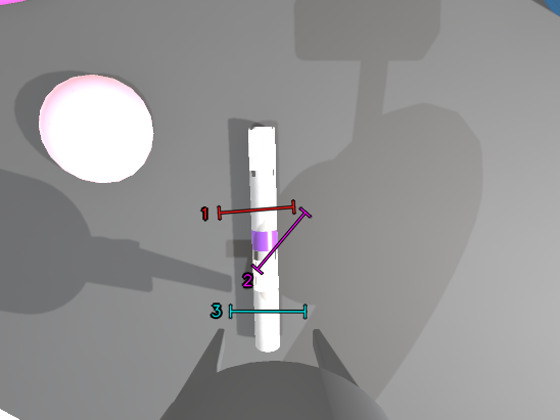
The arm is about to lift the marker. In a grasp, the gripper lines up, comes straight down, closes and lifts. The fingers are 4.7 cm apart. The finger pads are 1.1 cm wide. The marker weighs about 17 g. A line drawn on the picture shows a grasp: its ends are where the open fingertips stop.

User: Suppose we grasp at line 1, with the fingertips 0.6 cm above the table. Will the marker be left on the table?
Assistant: No.
